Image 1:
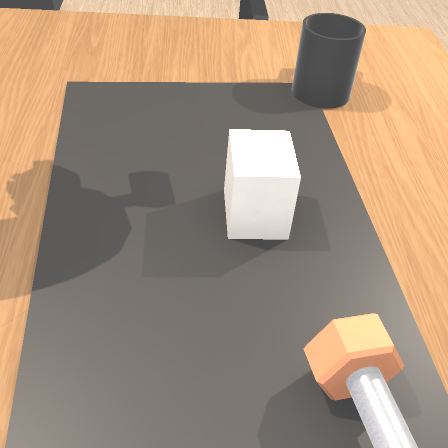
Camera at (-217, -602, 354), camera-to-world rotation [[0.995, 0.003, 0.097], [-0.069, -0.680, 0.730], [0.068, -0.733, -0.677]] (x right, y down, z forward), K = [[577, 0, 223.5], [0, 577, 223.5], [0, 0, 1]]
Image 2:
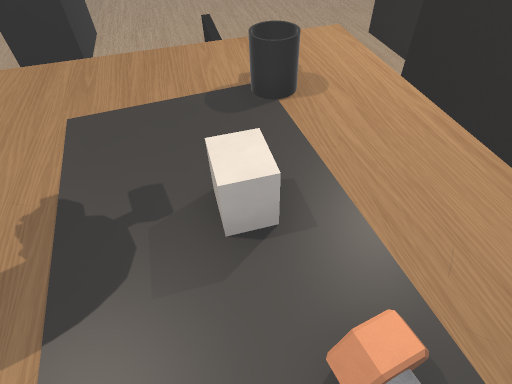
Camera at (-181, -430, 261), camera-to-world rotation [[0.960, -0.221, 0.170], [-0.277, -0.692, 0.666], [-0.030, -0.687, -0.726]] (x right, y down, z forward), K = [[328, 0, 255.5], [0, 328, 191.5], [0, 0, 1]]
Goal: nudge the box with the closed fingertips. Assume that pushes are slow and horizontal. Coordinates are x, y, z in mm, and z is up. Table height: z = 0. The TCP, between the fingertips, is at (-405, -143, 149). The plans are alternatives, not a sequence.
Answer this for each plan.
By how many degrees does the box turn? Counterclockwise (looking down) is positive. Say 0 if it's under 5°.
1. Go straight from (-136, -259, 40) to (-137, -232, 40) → 0
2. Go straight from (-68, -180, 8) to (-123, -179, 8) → 23
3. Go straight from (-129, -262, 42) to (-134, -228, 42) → 0
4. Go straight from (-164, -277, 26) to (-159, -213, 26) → -44
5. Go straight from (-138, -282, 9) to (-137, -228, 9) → 0
